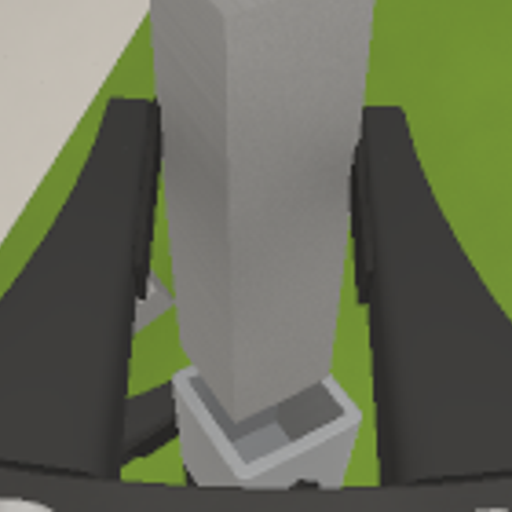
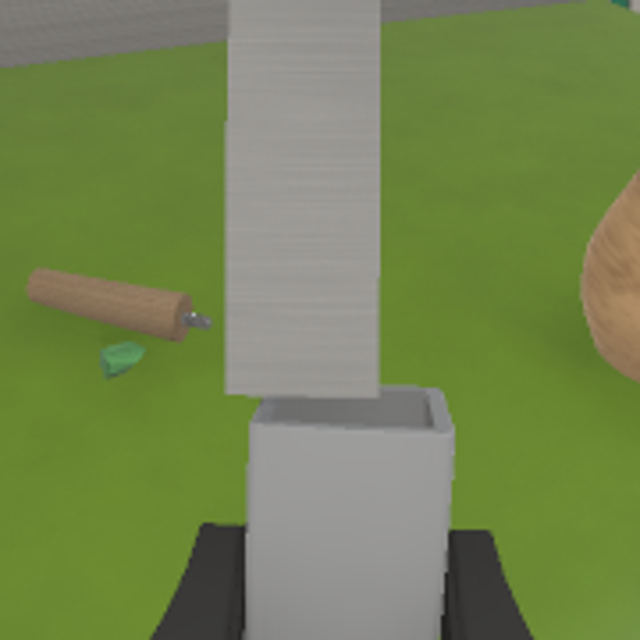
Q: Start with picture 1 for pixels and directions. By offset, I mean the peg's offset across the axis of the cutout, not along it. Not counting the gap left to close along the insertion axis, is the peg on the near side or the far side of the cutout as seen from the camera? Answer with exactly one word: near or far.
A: far

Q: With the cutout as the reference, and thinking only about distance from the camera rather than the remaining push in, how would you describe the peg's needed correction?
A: Closer to the camera

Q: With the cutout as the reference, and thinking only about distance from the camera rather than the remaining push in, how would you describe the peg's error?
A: Further from the camera than the target

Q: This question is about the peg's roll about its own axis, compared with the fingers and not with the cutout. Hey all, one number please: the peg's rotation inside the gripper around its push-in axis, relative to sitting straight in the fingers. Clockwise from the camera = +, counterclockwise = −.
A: -31.6°

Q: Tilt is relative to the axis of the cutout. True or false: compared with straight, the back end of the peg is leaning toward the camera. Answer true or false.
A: false

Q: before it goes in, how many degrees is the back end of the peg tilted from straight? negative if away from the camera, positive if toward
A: -2.1°

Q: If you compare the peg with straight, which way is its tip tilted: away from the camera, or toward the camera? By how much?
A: Toward the camera, 2.1 degrees

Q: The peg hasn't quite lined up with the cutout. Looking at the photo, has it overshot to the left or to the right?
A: It has overshot to the left.

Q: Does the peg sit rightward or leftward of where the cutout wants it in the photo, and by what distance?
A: Leftward, 2.1 mm

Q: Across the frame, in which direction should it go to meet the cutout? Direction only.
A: right
